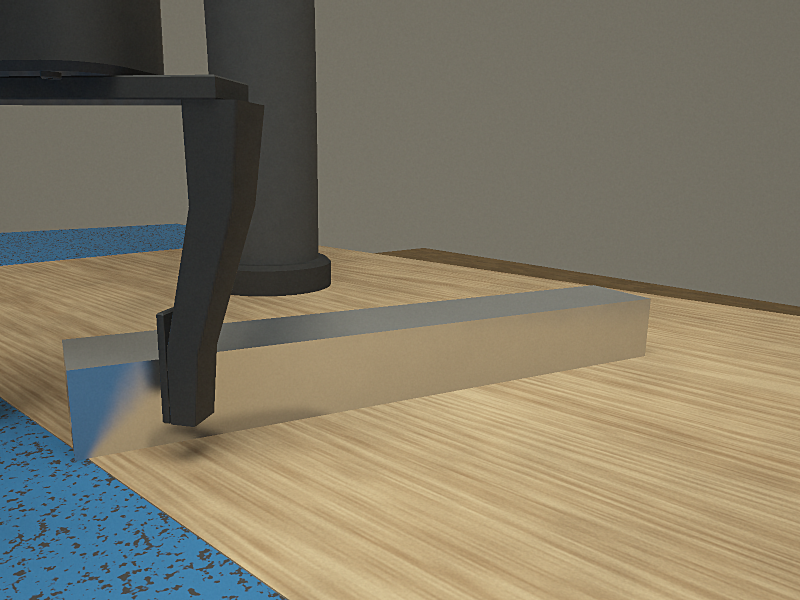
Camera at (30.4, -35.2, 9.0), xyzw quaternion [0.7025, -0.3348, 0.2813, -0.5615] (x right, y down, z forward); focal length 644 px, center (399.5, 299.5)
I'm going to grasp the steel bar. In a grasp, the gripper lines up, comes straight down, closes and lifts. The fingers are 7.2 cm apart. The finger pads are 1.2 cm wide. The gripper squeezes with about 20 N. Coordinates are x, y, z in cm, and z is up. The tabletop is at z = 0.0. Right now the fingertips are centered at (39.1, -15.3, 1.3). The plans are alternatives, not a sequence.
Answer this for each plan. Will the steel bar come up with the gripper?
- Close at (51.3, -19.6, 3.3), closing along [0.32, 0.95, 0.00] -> No
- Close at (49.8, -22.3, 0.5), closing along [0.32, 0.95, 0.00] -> No
